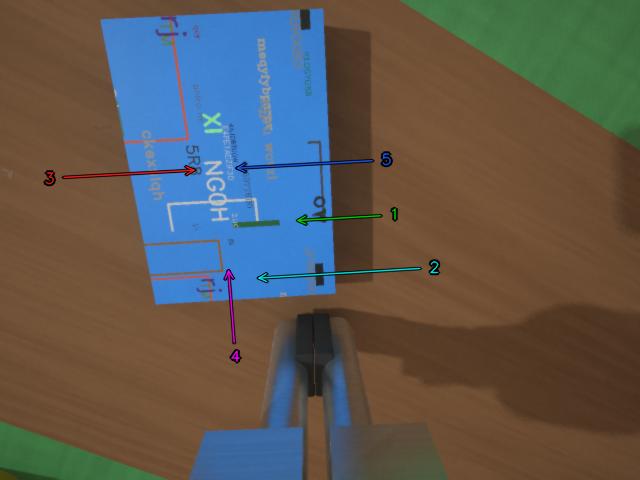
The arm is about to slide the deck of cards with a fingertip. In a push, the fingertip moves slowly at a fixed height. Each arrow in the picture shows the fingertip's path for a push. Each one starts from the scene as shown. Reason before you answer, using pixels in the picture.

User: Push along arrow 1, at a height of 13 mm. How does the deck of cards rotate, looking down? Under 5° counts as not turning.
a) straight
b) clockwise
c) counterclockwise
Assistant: Center of mass: (236, 168)
Path: (380, 215) to (297, 220)
Looking along the push, its line passes 20 mm left of the center of mass.
Pushing on the left turns it clockwise.
Answer: b

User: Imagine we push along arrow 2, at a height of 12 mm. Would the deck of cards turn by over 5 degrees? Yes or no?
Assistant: Center of mass: (236, 168)
Path: (420, 268) to (258, 278)
Looking along the push, its line passes 42 mm left of the center of mass.
Pushing on the left turns it clockwise.
Answer: Yes
